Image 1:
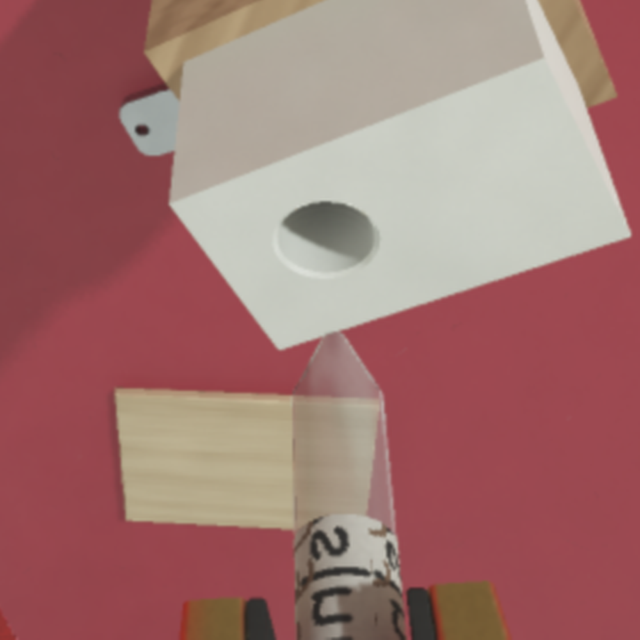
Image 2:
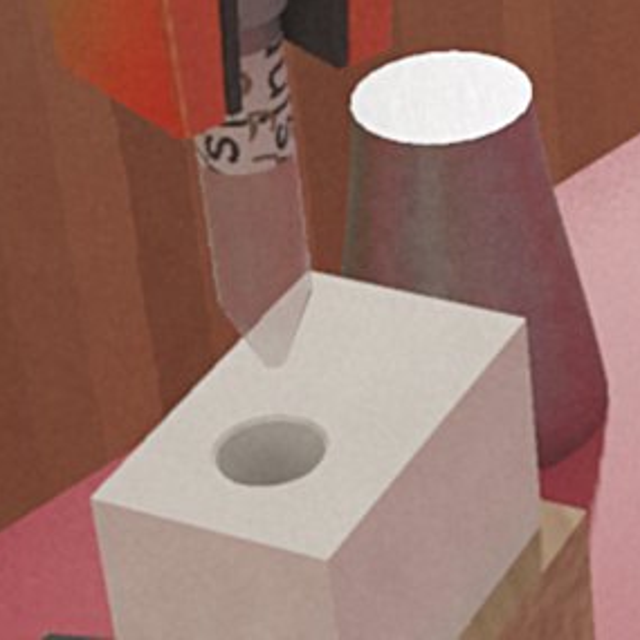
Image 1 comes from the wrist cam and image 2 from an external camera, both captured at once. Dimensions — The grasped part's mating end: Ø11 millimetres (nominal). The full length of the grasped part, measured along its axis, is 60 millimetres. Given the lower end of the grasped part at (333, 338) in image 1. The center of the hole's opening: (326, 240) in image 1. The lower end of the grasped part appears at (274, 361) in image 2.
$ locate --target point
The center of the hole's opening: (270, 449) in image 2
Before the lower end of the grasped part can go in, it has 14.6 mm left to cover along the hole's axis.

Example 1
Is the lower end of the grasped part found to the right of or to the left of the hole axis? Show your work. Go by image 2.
Tip at (274, 361), hole at (270, 449)
Gap along the axis ≈ 14.6 mm
Pushed straight in, it lands at (287, 460)
Its miss has a component of 16.3 px to the right
Scale that way ≈ 8.36 px/mm
Offset = 16.3 / 8.36 = 1.9 mm
=> right

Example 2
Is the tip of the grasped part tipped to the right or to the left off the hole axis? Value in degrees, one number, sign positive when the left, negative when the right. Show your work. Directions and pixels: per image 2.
Tip at (274, 361)
30 mm back along its center line: (245, 144)
If it were straight, that would be at (245, 144)
The difference has a component of 0.0 px to the left
At about 8.96 px/mm, that's 0.0 / 8.96 = 0.0 mm
Its tail end leans asin(0.0 / 30) = 0° that way
=> 0

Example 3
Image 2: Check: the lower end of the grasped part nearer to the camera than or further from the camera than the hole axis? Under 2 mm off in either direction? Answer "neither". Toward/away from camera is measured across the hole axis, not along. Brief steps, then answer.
Image 2: tip at (274, 361), hole at (270, 449)
Image 1: tip at (333, 338), hole at (326, 240)
Let g be the gap along the axis, d the offset away from image 2's camera, and s the offset to the right in image 2
s ≈ 1.9 mm
In image 2 it looks 10.2 mm out along the axis: 0.81 g + 0.59 d = 10.2
In image 1 it looks 12.4 mm out along the axis: 0.69 g - 0.62 d + 0.38 s = 12.4
Solving: g = 14.5 mm, d = -2.7 mm
=> nearer
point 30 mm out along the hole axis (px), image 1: (335, 420)
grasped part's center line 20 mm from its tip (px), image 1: (341, 470)
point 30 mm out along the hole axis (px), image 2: (241, 242)
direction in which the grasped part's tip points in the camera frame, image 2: [0.05, 0.86, 0.50]
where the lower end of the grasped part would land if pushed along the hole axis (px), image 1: (329, 258)
